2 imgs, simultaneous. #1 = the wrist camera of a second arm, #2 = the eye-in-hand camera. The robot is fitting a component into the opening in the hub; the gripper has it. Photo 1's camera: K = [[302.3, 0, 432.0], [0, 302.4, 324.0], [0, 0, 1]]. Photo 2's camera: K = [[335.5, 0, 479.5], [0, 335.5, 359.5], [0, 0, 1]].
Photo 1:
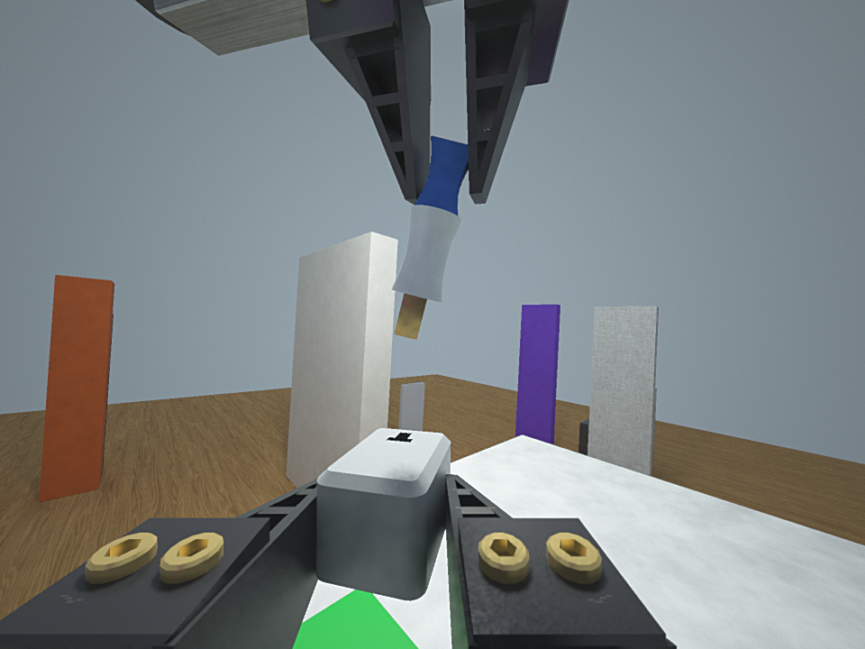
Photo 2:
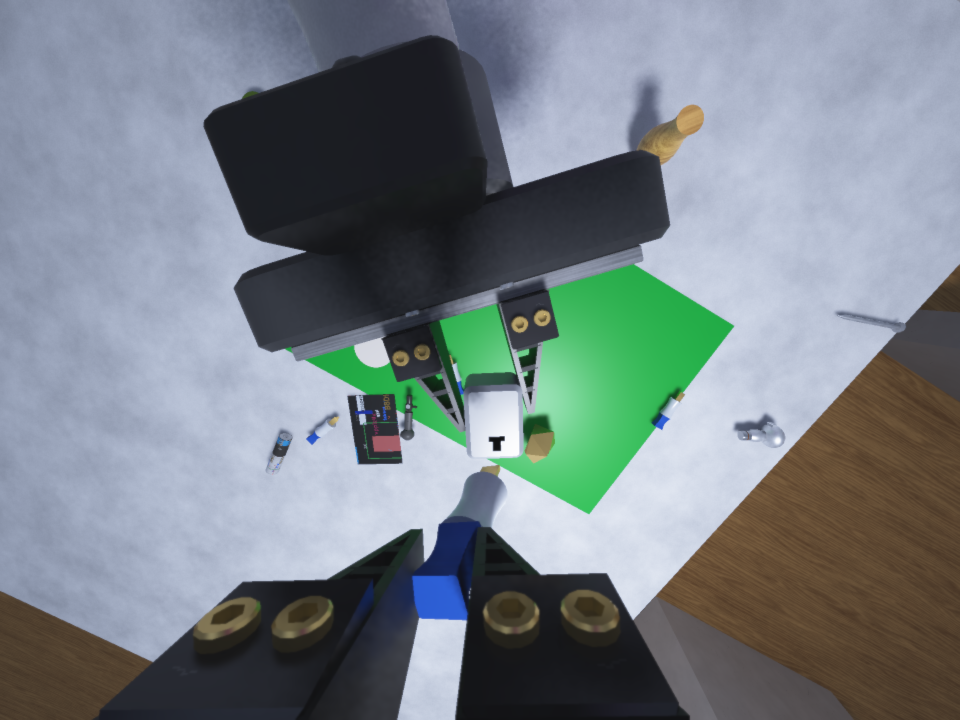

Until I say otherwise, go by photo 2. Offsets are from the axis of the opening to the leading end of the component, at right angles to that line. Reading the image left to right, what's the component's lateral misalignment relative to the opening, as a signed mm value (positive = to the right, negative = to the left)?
-2.0 mm

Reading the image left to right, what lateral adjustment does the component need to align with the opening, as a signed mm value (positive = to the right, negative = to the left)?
+2.0 mm

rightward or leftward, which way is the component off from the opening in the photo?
leftward

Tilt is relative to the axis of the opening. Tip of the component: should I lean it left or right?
Left.

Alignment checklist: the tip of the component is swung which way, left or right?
right

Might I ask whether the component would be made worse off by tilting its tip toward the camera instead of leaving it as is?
No

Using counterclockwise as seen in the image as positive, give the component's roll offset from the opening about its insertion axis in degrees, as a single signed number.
12

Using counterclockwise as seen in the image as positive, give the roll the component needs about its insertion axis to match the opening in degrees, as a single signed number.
-12

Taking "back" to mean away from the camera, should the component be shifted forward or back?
back
